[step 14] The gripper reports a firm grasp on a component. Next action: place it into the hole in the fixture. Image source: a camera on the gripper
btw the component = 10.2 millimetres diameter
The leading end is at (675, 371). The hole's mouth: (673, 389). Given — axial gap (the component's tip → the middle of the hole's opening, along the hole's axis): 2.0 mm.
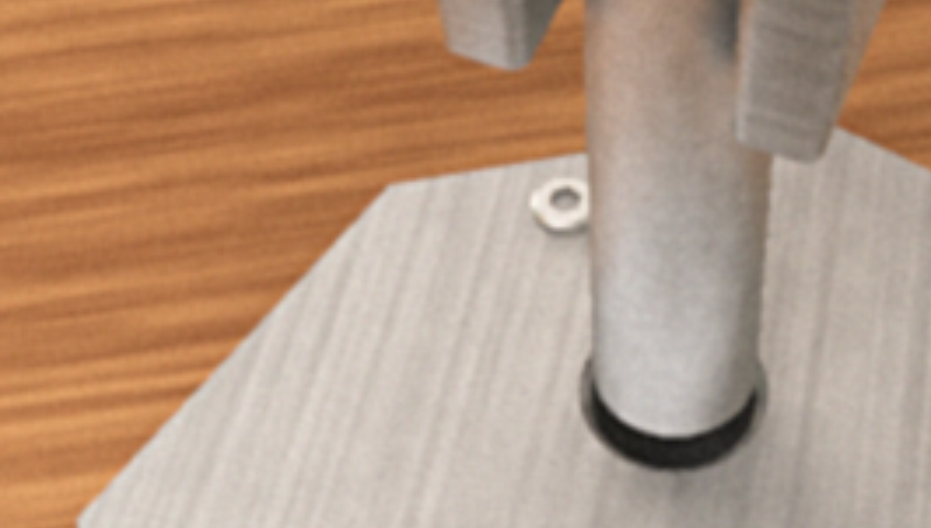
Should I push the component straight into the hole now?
Yes. It's lined up and straight, so push it straight in.
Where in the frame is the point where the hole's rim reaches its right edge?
(757, 392)
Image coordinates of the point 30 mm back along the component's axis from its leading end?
(683, 41)
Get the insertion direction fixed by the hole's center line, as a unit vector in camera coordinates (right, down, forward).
[-0.02, 0.72, 0.69]
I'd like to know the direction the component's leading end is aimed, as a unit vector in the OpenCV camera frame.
[-0.02, 0.72, 0.69]
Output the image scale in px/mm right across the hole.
16.0
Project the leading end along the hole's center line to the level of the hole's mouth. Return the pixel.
(674, 389)
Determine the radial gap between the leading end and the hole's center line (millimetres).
0.1 mm
